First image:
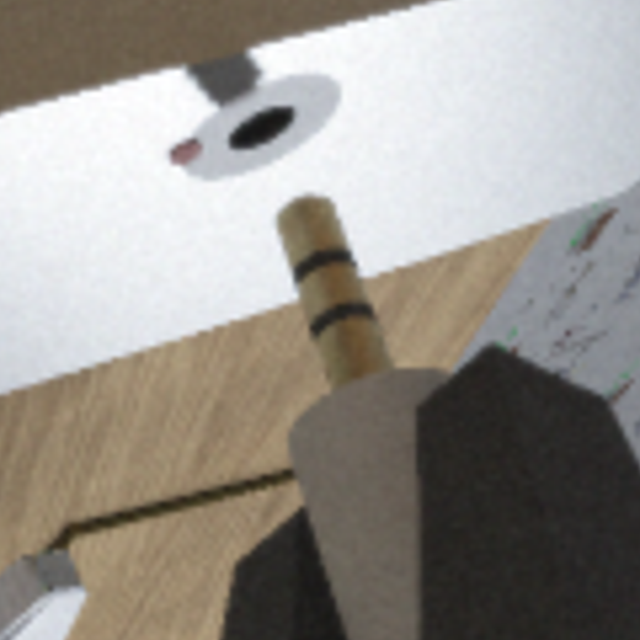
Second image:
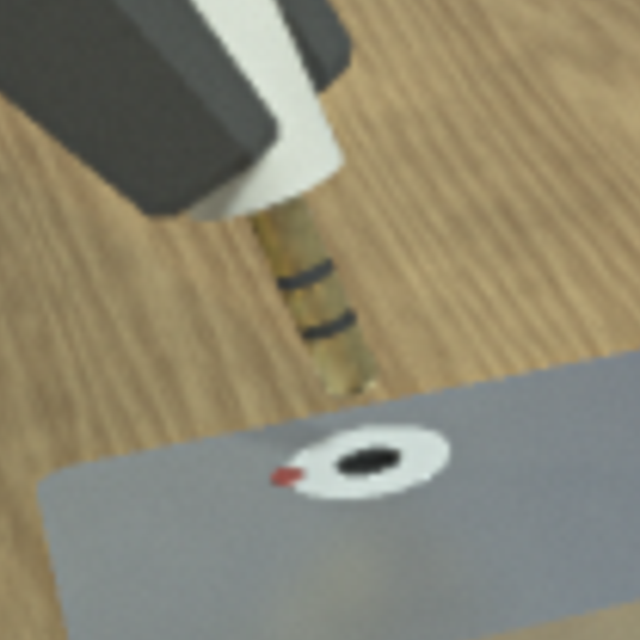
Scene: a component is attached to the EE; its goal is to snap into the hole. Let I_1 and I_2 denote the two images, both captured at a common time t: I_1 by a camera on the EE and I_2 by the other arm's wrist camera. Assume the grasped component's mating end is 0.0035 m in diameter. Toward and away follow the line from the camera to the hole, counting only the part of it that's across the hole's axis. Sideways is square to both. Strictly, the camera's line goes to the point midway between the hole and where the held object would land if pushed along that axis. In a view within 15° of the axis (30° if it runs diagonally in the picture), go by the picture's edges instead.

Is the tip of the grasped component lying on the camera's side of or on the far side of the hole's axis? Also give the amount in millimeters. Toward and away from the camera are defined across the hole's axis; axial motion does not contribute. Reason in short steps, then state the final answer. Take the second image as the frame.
The second image: tip at (356, 388), hole at (368, 462)
The first image: tip at (302, 207), hole at (261, 127)
Let g be the gap along the axis, d the offset away from the second image's camera, and s the offset to the right in the second image
s ≈ 0.1 mm
In the second image it looks 4.7 mm out along the axis: 0.9 g + 0.43 d = 4.7
In the first image it looks 4.9 mm out along the axis: 0.91 g - 0.35 d + 0.23 s = 4.9
Solving: g = 5.3 mm, d = -0.2 mm
Answer: 0.2 mm to the camera's side
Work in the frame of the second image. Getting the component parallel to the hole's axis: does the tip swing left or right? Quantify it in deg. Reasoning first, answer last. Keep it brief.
Tip at (356, 388)
10 mm back along its center line: (292, 245)
If it were straight, that would be at (330, 242)
The difference has a component of 38.3 px left
At about 17.18 px/mm, that's 38.3 / 17.18 = 2.2 mm
Its tail end leans asin(2.2 / 10) = 13° that way, so its tip points right
Answer: 13 deg left
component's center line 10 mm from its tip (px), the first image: (354, 356)
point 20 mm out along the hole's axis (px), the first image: (425, 436)
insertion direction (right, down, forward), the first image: [-0.41, -0.80, 0.43]
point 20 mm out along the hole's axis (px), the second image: (316, 169)
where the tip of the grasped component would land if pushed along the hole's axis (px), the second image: (369, 463)
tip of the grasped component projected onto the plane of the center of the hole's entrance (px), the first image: (260, 130)
